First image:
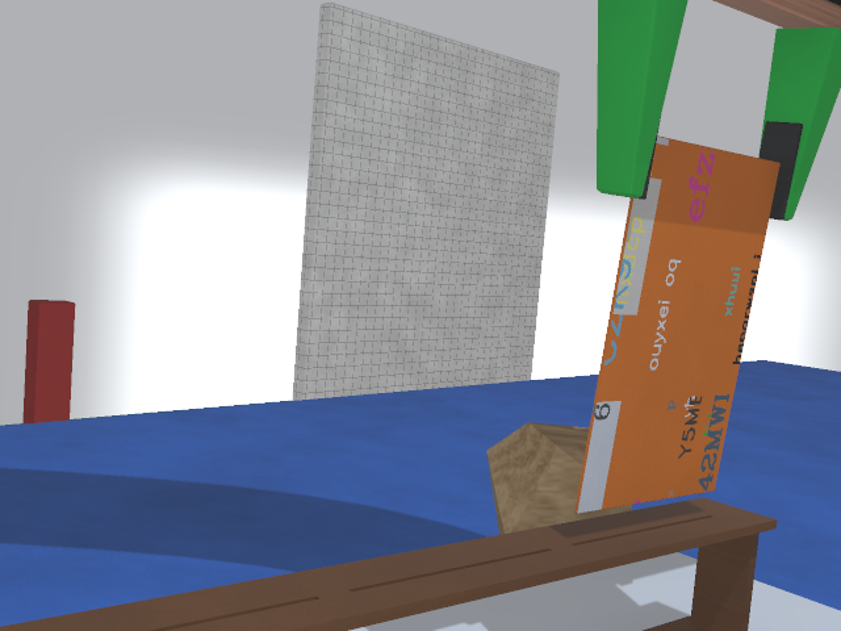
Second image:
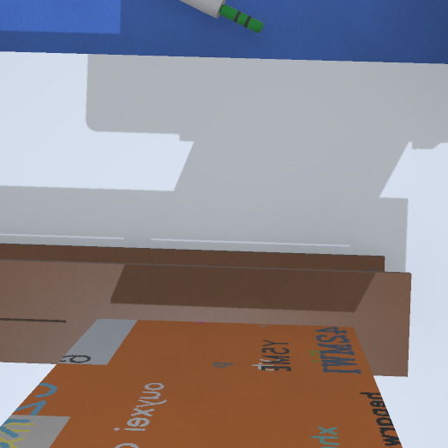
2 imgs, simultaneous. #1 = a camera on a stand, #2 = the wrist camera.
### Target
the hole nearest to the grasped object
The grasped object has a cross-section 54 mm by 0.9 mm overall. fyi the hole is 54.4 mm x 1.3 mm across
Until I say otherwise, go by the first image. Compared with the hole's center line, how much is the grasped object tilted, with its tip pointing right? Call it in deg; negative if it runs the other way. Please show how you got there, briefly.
Tip at (649, 501)
50 mm back along its center line: (687, 301)
If it were straight, that would be at (670, 298)
The difference has a component of 16.7 px right
At about 4.31 px/mm, that's 16.7 / 4.31 = 3.9 mm
Its rear end leans asin(3.9 / 50) = 4° that way, so its tip points left
So: -4
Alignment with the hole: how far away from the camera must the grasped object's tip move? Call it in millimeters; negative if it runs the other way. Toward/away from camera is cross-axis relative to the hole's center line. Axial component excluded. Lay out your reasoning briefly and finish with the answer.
The first image: tip at (649, 501), hole at (647, 529)
The second image: tip at (225, 324), hole at (220, 325)
Let g be the gap along the axis, d the offset away from the first image's camera, and s the offset to the right in the first image
s ≈ -0.3 mm
In the first image it looks 6.8 mm out along the axis: 0.96 g + 0.27 d = 6.8
In the second image it looks -0.5 mm out along the axis: 0.23 g - 0.8 d + 0.55 s = -0.5
Solving: g = 6.4 mm, d = 2.3 mm
So: -2.3
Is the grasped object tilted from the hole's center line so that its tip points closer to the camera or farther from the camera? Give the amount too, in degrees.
3° farther
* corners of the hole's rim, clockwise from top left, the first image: (573, 543), (707, 515), (712, 517), (577, 545)
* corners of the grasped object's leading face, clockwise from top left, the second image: (104, 318), (346, 326), (346, 330), (104, 322)
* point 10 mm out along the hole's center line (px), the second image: (216, 335)
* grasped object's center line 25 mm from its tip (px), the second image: (215, 368)
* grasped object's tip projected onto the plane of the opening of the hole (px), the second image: (227, 318)
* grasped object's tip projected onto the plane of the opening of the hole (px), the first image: (646, 526)
